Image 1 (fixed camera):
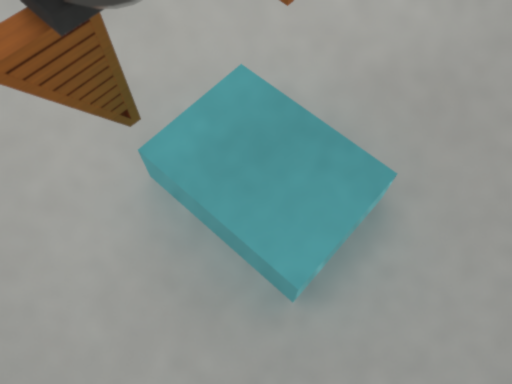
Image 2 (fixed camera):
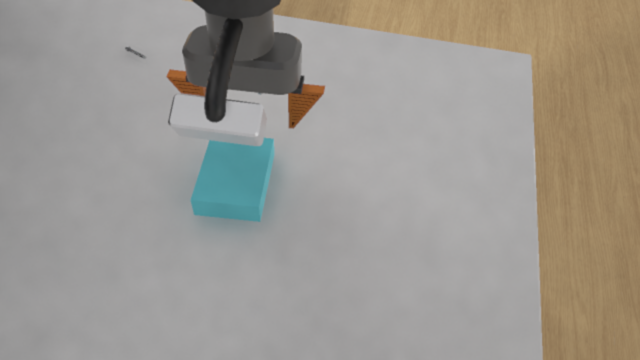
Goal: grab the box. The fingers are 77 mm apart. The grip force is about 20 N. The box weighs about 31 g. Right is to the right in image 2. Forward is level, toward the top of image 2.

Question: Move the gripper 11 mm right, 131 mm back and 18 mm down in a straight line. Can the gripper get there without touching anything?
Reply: Yes.
